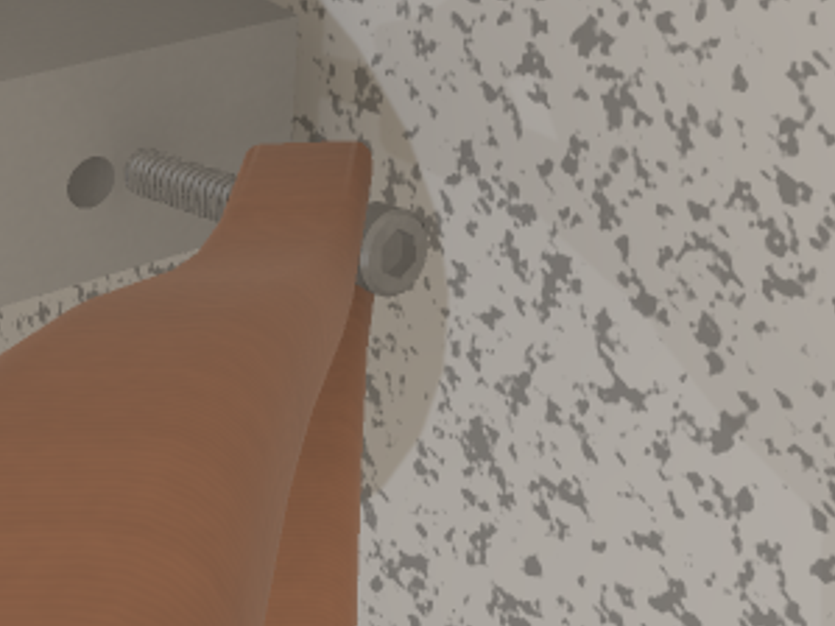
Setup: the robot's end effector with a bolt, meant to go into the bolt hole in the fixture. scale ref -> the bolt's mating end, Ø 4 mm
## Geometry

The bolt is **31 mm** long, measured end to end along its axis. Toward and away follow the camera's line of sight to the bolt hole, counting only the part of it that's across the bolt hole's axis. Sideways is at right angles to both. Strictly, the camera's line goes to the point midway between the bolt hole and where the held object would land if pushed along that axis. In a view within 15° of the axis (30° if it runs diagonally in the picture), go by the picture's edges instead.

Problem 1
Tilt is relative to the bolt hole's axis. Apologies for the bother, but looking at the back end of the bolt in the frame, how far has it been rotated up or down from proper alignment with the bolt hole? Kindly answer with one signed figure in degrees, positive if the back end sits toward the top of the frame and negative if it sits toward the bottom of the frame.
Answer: +9°
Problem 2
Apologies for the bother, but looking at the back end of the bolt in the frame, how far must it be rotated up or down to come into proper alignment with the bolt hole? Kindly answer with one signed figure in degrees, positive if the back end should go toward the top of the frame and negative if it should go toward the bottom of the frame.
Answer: -9°
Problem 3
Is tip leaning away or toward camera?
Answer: away
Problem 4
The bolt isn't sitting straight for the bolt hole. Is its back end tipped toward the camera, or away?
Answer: Toward
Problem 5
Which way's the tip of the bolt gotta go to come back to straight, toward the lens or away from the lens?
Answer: Toward
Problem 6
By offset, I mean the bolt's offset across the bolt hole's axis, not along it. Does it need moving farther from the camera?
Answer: No.
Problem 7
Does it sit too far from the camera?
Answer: Yes.
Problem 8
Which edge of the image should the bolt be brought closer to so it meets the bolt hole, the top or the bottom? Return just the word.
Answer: bottom
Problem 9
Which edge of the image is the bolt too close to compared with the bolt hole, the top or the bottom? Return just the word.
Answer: top
